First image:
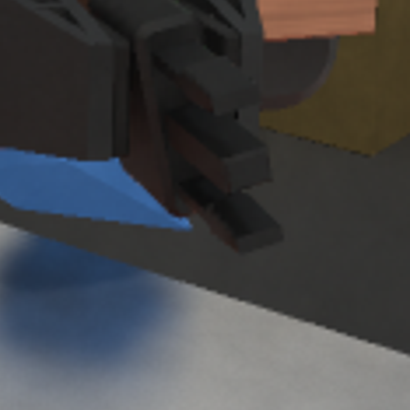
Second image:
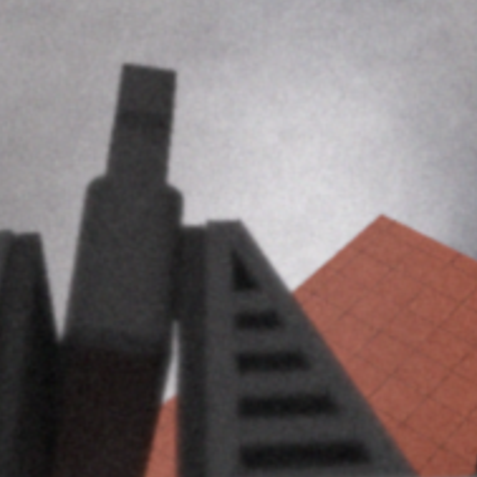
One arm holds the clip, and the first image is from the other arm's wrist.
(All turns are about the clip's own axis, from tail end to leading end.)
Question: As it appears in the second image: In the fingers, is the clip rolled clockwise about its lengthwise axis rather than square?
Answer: Yes
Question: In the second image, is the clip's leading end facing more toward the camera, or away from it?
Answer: Away
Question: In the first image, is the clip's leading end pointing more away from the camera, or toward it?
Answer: Toward
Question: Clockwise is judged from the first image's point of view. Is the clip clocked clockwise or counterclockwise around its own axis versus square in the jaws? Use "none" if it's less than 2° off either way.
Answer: Counterclockwise
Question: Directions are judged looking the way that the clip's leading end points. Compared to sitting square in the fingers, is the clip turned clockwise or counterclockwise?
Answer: Clockwise
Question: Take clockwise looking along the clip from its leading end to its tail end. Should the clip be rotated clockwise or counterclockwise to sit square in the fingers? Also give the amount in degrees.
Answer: 13° clockwise
